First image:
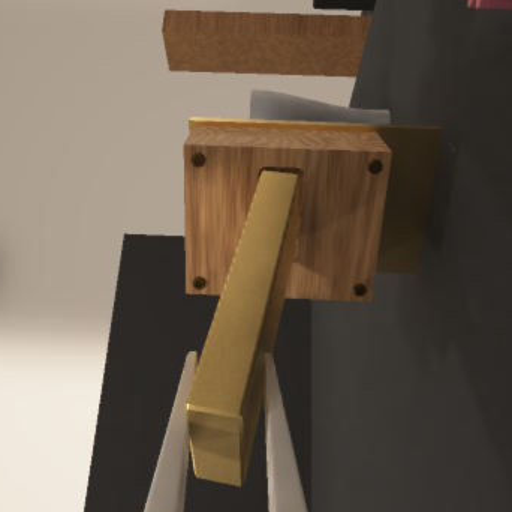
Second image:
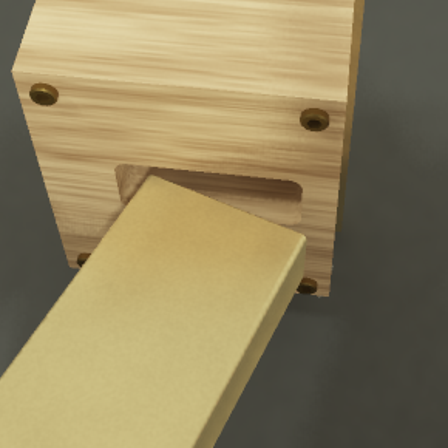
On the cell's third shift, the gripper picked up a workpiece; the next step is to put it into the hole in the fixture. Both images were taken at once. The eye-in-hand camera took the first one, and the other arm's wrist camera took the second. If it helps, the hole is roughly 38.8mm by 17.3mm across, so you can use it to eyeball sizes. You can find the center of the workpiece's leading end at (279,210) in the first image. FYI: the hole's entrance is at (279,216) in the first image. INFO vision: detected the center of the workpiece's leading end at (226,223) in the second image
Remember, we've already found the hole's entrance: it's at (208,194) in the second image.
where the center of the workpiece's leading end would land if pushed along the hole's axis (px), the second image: (230,196)
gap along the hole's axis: 6.4 mm
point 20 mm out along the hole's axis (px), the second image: (193,282)
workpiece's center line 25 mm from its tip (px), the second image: (167,318)
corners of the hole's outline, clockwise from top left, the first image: (258,166), (305,168), (298,262), (254,261)
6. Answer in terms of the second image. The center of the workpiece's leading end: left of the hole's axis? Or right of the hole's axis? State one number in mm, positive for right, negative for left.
4.5
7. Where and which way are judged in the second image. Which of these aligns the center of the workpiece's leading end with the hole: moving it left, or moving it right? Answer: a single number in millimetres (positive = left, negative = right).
4.5
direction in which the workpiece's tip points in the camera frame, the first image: [0.21, -0.66, 0.72]
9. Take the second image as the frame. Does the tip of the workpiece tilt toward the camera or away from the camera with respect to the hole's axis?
away
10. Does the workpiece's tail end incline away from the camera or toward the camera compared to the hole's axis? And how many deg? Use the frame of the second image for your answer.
8° toward
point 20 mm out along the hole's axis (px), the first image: (280,236)
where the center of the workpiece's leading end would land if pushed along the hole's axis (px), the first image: (279,205)
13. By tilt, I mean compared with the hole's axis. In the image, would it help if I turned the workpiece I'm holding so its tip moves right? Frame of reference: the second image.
No
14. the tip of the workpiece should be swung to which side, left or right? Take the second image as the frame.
left
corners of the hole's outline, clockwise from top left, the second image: (112,162), (302,181), (300,226), (121,207)
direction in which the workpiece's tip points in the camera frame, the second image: [0.45, -0.56, 0.70]
